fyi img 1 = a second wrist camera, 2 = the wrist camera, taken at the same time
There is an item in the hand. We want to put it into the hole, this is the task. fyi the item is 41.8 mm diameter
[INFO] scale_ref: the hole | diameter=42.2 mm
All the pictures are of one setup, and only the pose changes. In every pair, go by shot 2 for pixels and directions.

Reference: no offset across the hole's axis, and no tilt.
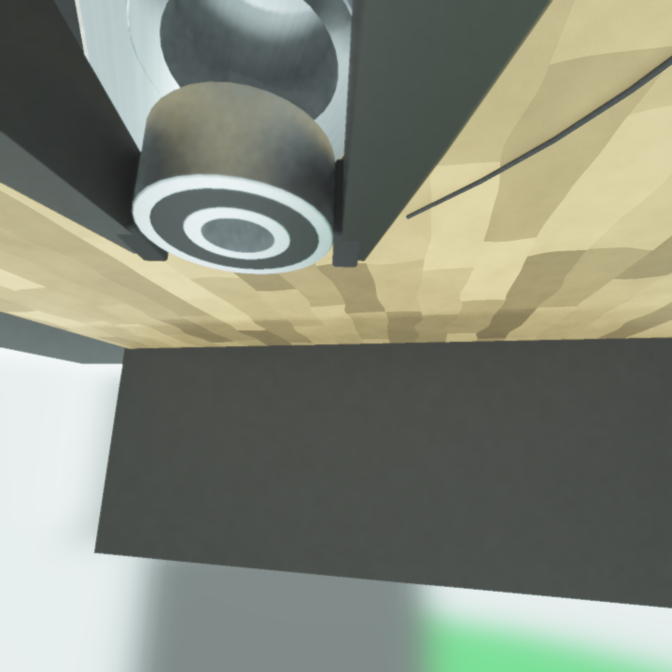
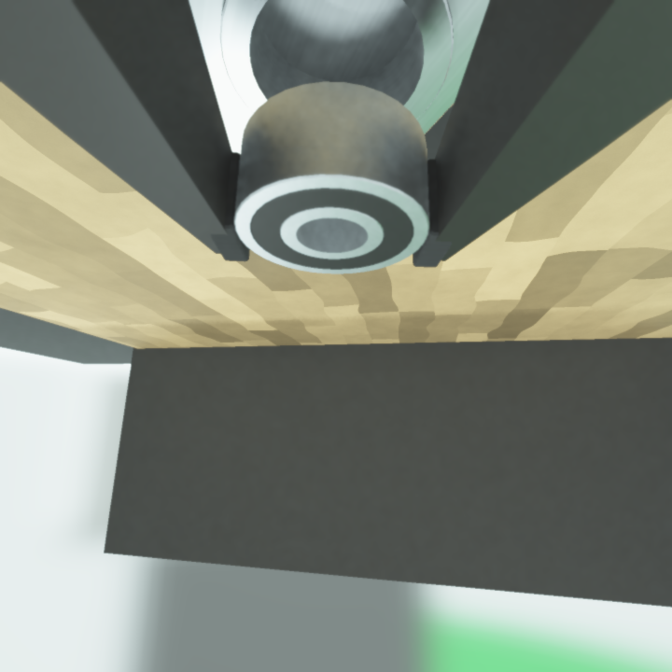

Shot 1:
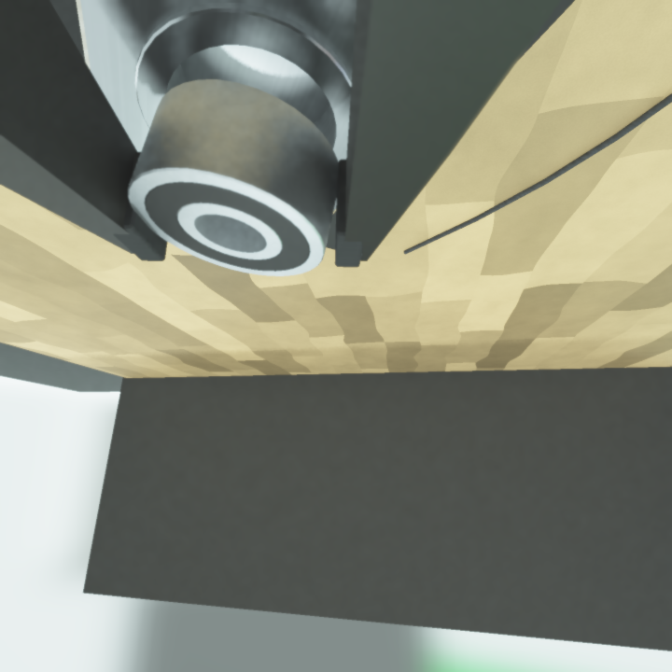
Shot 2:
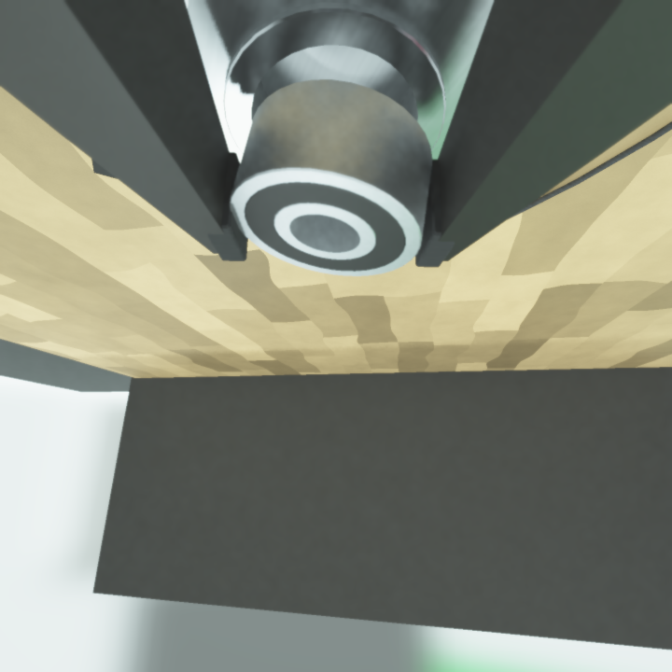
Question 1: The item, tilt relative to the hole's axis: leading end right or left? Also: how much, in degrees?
right, 9°
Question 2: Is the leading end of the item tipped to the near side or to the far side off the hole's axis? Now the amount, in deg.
near side, 3°
